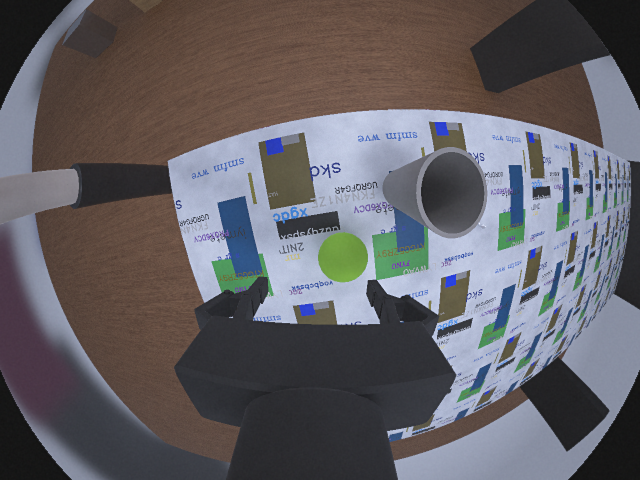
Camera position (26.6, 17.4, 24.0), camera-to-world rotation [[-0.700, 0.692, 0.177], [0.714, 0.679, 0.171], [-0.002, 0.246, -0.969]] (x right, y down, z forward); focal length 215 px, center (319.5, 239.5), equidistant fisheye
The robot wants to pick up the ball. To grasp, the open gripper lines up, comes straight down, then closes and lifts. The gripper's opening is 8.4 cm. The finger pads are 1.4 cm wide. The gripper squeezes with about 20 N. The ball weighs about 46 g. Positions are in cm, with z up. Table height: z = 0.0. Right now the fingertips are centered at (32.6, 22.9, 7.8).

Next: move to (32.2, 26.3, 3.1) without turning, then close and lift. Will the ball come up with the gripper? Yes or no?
No

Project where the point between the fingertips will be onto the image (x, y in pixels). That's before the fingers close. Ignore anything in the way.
(343, 283)
